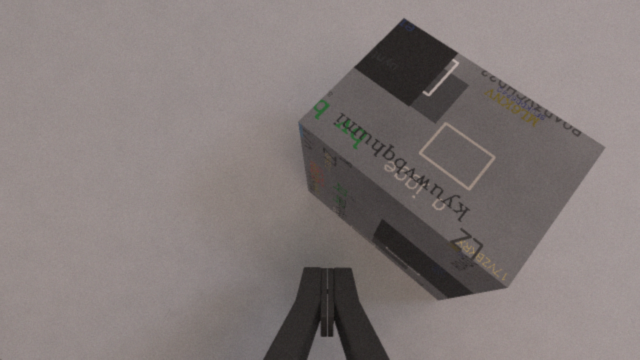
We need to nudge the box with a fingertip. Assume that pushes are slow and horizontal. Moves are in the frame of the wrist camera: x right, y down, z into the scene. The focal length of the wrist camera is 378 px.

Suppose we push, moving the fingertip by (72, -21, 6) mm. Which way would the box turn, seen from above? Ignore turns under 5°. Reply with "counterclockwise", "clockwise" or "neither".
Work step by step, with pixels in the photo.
The push goes from (327, 277) to (483, 228).
In the photo, it goes mostly right.
The center of mass is at (422, 173). Projected to the push's height, it's at (427, 167).
The push's line passes below the center of mass.
Pushing right, below the center of mass, turns it counterclockwise.
Answer: counterclockwise
